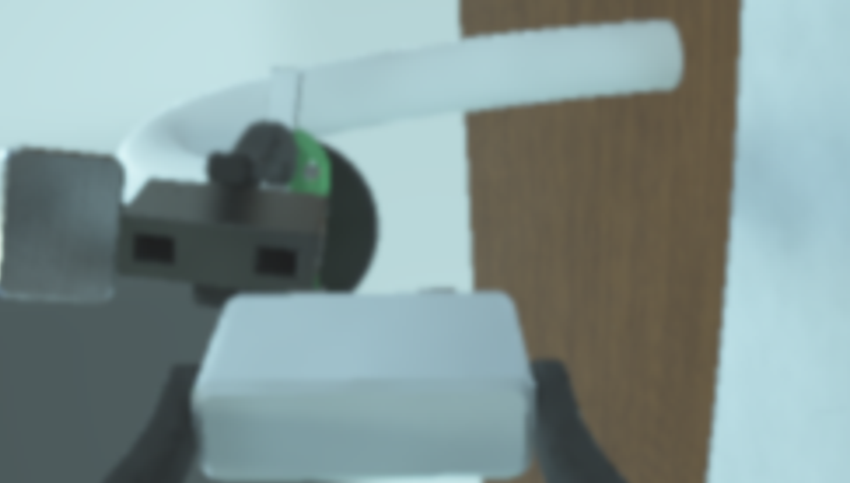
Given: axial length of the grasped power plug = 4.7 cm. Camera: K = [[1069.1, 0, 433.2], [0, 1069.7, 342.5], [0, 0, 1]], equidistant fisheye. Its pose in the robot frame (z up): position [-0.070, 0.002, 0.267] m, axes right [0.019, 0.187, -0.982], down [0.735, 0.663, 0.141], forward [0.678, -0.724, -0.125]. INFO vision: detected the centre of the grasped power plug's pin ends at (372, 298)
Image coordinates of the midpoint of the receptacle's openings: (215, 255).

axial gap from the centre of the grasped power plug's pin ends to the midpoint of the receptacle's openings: 7 mm

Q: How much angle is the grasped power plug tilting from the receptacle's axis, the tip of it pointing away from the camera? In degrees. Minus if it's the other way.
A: 0.0

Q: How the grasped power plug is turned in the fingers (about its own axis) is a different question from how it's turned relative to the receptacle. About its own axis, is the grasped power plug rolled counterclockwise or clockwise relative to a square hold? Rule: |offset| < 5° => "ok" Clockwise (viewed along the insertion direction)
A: ok

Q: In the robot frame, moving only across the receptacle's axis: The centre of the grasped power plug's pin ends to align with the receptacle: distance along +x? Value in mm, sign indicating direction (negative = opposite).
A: -6

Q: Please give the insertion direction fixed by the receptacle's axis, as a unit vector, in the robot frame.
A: [0.31, -0.94, -0.14]
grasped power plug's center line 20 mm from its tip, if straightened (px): (368, 348)
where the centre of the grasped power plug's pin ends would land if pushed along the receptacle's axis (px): (373, 282)

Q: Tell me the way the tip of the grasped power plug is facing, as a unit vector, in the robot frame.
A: [0.31, -0.94, -0.14]

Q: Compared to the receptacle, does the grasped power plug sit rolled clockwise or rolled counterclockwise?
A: counterclockwise

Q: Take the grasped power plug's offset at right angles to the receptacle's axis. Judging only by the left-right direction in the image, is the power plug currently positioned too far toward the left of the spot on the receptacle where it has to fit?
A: No

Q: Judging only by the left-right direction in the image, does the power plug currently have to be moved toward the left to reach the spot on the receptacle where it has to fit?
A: Yes

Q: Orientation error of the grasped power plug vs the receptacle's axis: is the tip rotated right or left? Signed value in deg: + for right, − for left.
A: 0.0
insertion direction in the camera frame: [-0.03, -0.42, 0.91]
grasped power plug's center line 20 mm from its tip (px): (368, 348)

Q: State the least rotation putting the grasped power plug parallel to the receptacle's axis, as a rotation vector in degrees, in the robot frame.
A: [0, 0, 0]
